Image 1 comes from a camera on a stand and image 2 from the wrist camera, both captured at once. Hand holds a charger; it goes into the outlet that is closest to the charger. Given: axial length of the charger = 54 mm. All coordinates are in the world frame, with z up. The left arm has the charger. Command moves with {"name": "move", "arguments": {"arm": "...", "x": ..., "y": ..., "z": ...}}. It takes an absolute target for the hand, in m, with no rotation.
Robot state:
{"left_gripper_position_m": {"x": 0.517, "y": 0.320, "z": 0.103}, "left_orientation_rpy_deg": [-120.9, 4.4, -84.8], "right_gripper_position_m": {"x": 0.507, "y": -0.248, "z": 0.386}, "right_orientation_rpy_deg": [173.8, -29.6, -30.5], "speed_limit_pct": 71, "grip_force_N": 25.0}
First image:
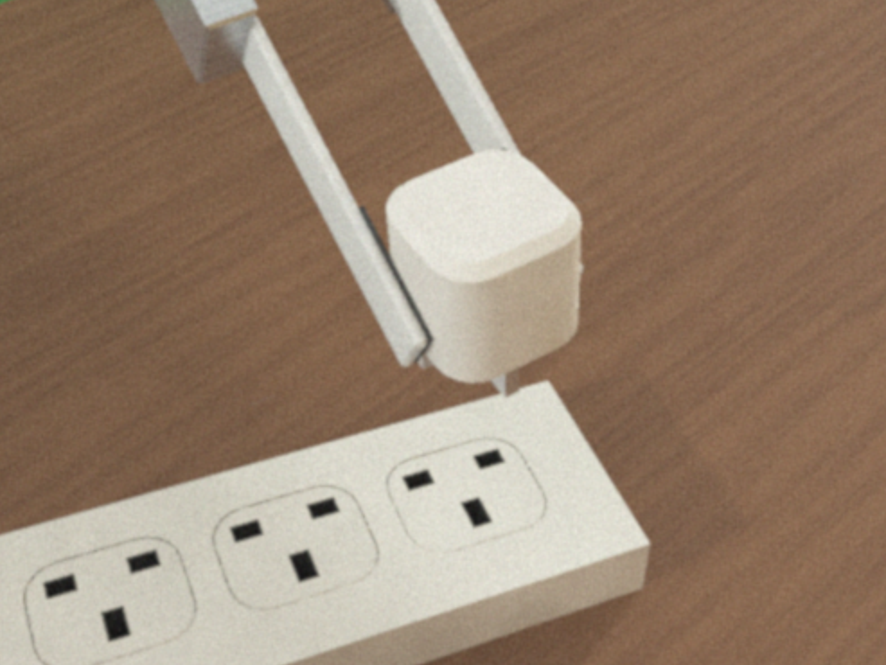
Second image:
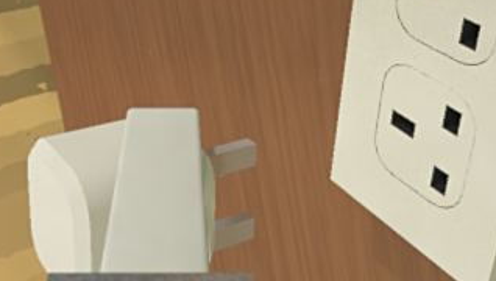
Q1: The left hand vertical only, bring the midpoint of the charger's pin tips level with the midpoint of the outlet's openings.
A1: {"name": "move", "arguments": {"arm": "left", "x": 0.517, "y": 0.320, "z": 0.040}}
